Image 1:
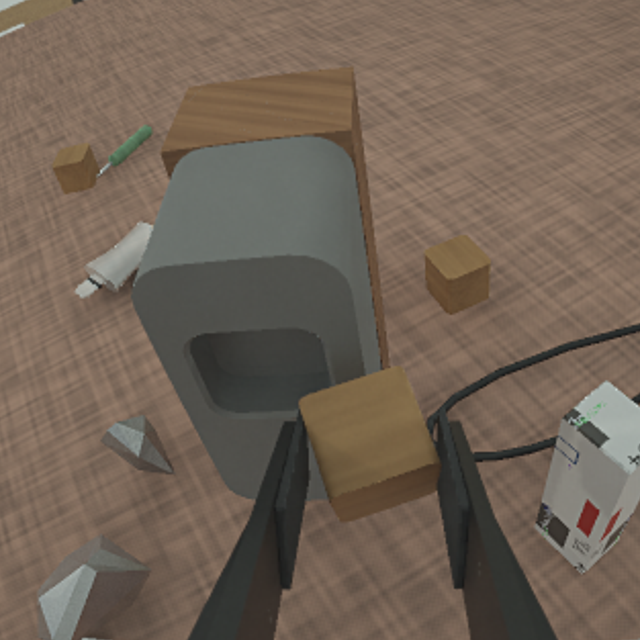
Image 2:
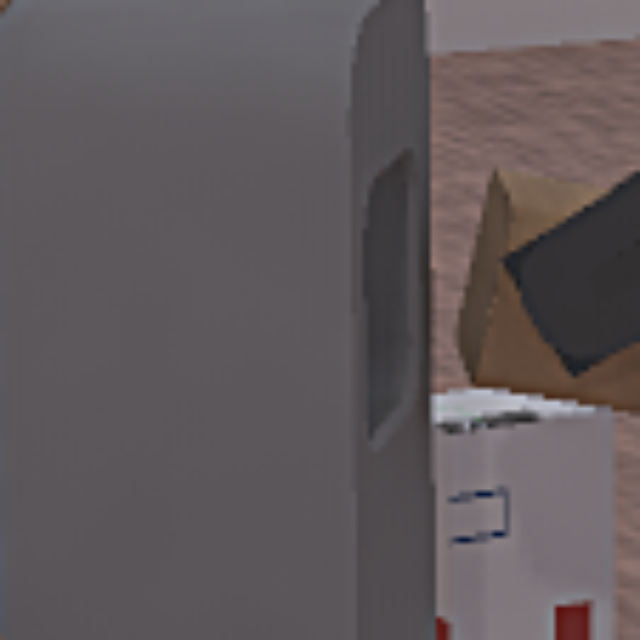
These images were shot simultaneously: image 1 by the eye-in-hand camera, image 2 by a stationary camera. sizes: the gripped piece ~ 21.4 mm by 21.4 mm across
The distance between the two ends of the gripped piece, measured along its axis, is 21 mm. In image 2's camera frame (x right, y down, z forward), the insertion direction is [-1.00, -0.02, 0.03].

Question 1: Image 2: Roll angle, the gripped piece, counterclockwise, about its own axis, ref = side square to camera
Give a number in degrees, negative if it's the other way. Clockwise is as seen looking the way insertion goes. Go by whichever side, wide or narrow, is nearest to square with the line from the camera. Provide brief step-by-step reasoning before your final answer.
Across its leading end, its midline runs from (463, 365) to (503, 185)
Square to the camera, that would run from (466, 368) to (500, 182)
So it's rolled about 14° counterclockwise
So: 14

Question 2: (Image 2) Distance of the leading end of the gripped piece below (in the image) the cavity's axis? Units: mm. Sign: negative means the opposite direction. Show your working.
Leading end at (483, 275), cavity at (393, 297)
Gap along the axis ≈ 6.3 mm
Pushed straight in, it lands at (428, 274)
Its miss has a component of 24.1 px toward the top of the picture
Scale that way ≈ 8.97 px/mm
Offset = 24.1 / 8.97 = 2.7 mm
So: -2.7

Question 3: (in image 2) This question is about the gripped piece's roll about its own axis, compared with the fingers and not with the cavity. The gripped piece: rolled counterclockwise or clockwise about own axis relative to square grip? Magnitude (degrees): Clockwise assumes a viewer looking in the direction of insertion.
4° counterclockwise

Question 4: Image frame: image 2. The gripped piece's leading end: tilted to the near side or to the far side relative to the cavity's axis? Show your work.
If it were straight, the gripped piece would be seen about 79° from end-on
It's seen about 99° from end-on
Its rear end leans 99 - 79 = 20° to the far side, so its leading end points to the near side
So: near side

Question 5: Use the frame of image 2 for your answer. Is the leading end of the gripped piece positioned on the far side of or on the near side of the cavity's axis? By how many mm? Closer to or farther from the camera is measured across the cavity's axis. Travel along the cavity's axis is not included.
19.4 mm to the far side

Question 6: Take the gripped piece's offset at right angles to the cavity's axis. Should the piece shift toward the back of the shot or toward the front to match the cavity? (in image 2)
Toward the front

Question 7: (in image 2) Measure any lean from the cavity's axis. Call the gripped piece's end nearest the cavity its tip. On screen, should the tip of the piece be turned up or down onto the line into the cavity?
down

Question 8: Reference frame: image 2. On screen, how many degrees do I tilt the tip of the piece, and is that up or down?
9°, down
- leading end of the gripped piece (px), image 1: (355, 402)
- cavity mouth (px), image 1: (263, 378)
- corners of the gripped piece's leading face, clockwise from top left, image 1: (296, 398), (403, 362), (406, 405), (313, 436)
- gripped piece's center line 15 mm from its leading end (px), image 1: (378, 469)
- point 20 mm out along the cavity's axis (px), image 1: (253, 459)
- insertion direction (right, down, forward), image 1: [0.01, -0.74, 0.67]
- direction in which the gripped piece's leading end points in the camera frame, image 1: [-0.30, -0.82, 0.48]
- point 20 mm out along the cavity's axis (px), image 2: (573, 301)
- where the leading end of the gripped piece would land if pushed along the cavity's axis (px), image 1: (355, 377)

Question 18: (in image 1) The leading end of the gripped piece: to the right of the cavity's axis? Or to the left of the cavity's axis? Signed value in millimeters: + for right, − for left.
19.5

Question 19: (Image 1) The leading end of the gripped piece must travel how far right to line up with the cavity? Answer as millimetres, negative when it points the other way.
-19.5
